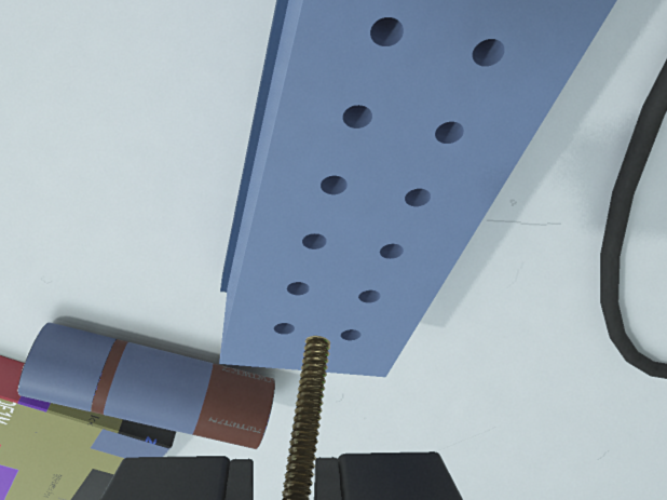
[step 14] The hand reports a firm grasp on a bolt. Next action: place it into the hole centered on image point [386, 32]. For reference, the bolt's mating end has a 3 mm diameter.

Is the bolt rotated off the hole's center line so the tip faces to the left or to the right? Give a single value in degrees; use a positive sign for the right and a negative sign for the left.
9.1
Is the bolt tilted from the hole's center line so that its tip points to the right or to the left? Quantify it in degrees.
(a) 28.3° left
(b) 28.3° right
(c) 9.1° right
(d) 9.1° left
c
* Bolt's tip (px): (318, 340)
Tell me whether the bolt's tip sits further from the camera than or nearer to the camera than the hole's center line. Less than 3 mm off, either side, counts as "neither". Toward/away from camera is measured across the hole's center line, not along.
Further
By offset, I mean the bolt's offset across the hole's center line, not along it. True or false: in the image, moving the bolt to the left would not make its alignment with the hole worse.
False
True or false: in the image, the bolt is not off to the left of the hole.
False
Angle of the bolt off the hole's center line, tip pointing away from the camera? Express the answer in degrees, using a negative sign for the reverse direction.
-3.8
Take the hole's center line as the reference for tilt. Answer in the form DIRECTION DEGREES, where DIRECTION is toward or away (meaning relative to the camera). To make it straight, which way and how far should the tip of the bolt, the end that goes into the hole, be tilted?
away 3.8
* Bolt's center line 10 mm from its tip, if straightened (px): (320, 427)
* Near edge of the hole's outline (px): (386, 17)
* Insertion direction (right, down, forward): [-0.05, -0.70, 0.72]
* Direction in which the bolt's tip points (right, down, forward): [0.11, -0.75, 0.66]
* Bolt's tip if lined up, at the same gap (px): (424, 231)
